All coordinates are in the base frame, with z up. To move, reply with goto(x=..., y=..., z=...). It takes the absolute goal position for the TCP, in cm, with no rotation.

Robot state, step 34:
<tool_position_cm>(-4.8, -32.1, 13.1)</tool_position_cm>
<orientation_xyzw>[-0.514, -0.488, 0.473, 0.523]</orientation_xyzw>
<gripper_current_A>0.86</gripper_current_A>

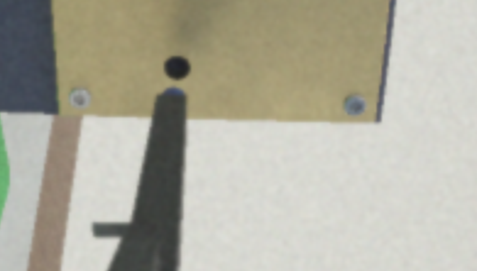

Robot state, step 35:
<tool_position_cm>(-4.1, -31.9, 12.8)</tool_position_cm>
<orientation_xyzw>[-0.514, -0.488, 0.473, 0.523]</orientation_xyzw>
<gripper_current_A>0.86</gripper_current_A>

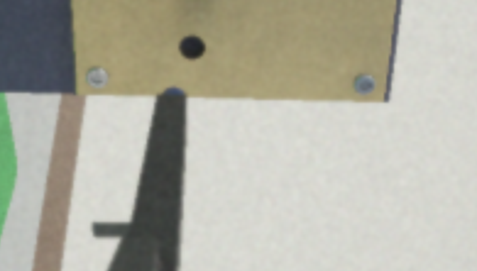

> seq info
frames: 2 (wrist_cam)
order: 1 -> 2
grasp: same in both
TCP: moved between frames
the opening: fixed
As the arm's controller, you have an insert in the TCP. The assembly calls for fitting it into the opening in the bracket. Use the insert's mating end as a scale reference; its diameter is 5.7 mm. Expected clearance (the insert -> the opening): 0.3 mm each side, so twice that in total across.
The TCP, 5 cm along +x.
goto(x=0.9, y=-31.9, z=12.8)
